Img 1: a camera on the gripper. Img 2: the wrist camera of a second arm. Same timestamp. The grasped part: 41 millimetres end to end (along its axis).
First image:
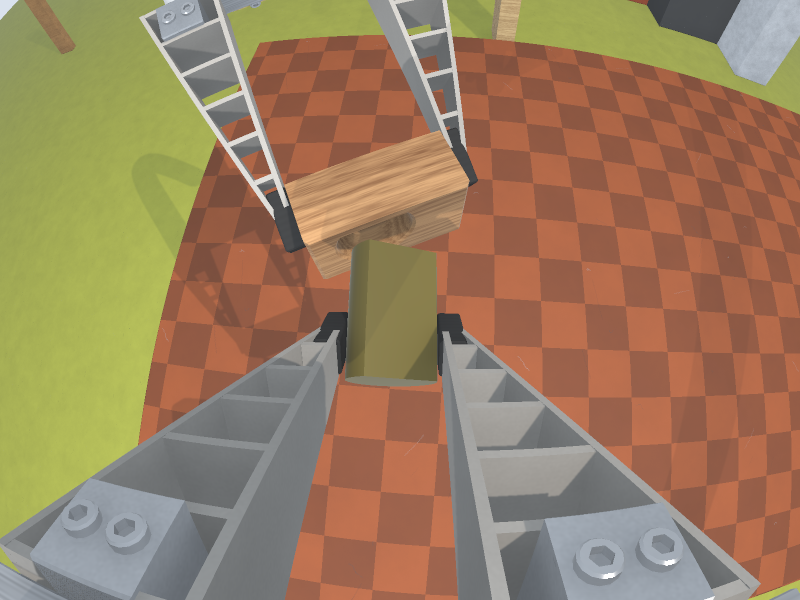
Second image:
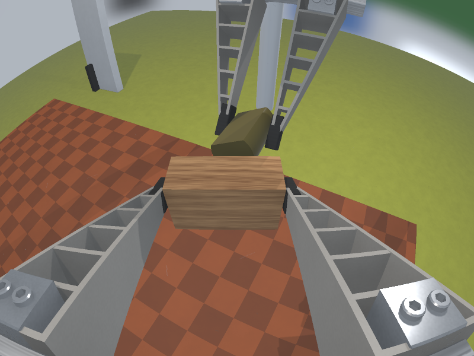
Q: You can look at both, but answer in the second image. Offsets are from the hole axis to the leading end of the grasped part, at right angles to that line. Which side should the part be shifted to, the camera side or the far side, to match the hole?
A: The far side, 4.6 mm.
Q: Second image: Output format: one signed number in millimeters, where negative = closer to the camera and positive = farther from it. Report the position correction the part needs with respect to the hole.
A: 4.6
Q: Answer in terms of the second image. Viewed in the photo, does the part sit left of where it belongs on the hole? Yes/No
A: Yes
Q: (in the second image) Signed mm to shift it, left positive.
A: -2.6 mm
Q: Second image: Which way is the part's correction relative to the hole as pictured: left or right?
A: Right
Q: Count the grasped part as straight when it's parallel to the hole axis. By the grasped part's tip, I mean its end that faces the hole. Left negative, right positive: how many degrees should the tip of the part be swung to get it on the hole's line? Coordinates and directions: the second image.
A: 23°
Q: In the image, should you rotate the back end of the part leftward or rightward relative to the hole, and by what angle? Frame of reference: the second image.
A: Leftward, 23°
